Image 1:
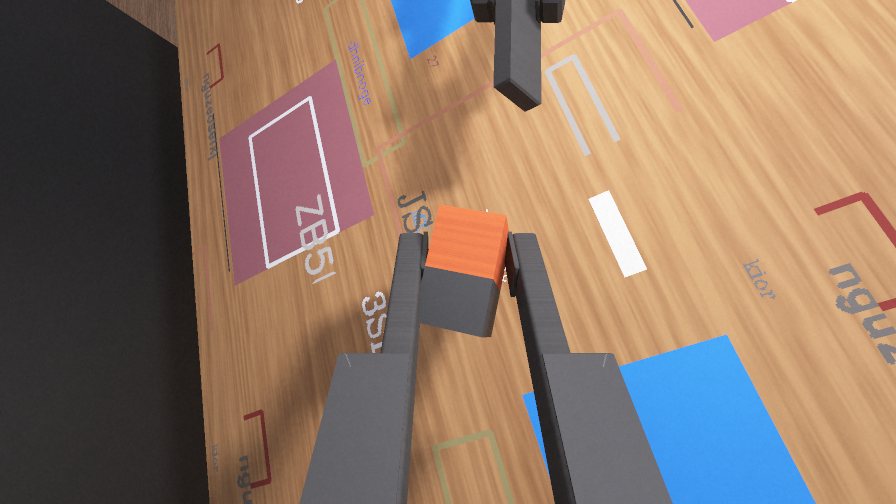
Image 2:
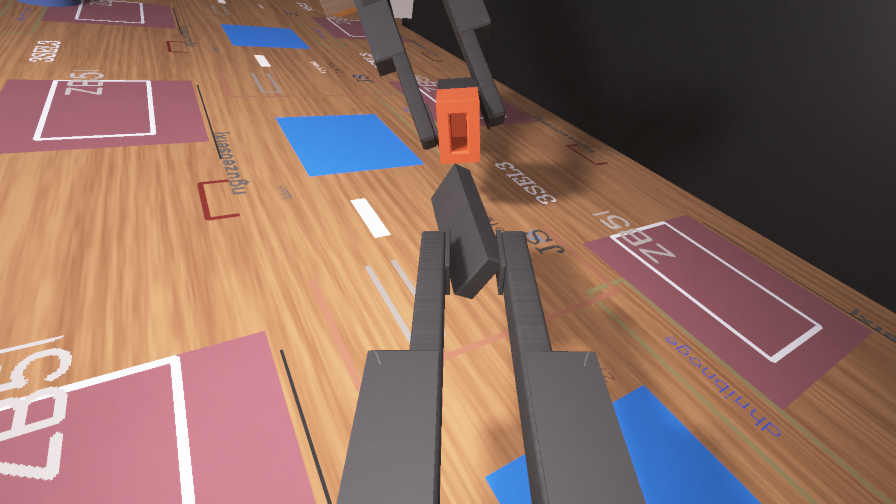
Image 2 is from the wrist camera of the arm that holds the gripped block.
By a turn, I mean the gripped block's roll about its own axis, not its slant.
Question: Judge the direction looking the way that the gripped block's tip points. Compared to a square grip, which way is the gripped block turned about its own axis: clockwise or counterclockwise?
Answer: clockwise

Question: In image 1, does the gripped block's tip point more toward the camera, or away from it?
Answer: toward

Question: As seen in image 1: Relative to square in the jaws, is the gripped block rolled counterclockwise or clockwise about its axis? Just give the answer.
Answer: counterclockwise

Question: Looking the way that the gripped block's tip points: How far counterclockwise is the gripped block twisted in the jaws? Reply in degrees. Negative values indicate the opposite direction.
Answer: -32
